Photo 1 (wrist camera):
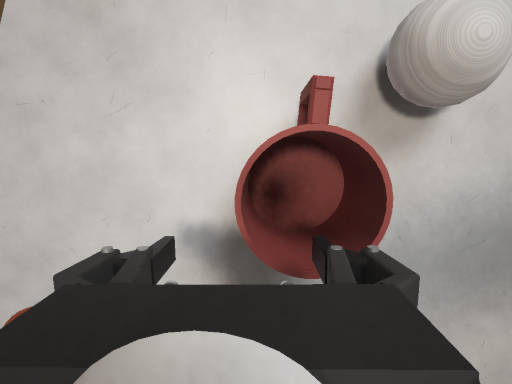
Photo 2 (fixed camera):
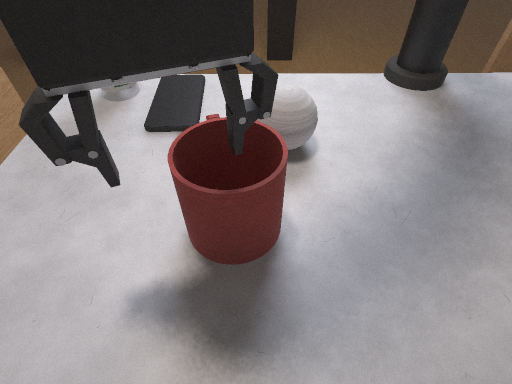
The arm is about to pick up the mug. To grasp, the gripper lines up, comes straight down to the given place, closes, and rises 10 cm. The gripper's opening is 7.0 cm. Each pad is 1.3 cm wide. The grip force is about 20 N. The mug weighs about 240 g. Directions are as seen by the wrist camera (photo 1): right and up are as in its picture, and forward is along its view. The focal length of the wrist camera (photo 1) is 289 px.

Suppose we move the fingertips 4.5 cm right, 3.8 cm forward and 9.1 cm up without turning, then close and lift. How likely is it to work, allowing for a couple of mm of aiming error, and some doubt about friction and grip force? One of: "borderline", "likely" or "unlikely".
likely

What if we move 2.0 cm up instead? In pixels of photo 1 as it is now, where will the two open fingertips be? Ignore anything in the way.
(175, 208) and (312, 207)

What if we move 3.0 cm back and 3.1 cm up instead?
(154, 185) and (326, 184)
